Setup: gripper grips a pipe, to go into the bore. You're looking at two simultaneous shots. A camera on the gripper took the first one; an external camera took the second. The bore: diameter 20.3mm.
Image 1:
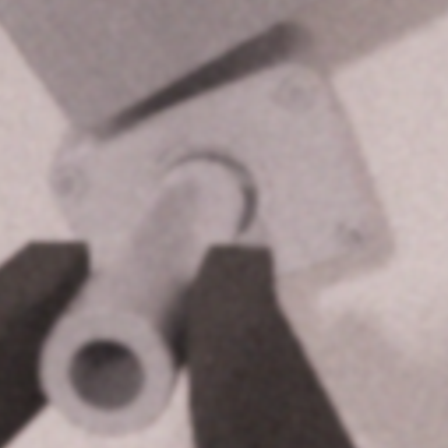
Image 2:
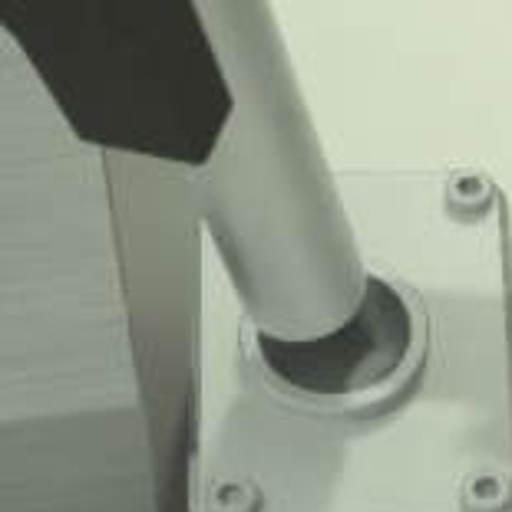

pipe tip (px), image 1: (199, 203)
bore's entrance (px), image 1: (208, 199)
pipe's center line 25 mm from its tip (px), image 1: (179, 239)
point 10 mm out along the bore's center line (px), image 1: (206, 220)
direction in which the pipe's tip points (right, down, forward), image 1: [0.06, -0.43, 0.90]
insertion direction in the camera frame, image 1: [-0.02, -0.59, 0.81]
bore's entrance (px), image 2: (334, 329)
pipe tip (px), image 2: (303, 286)
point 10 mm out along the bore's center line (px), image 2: (333, 287)
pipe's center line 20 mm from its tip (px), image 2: (269, 200)
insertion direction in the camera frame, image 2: [-0.08, 0.55, 0.83]
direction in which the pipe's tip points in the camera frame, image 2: [0.11, 0.52, 0.85]
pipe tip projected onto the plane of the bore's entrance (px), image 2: (304, 329)
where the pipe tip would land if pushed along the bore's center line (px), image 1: (201, 182)
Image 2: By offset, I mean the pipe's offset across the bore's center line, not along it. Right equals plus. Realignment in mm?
4 mm
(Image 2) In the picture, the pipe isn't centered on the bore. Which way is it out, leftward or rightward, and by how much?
Leftward, 4 mm
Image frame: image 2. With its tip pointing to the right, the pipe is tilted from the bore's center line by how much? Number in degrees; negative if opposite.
+11
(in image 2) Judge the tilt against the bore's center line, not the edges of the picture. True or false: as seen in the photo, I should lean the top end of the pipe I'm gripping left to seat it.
False
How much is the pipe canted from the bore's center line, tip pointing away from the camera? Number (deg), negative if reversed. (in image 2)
+1
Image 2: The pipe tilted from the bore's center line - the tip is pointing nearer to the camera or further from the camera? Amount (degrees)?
1 deg further
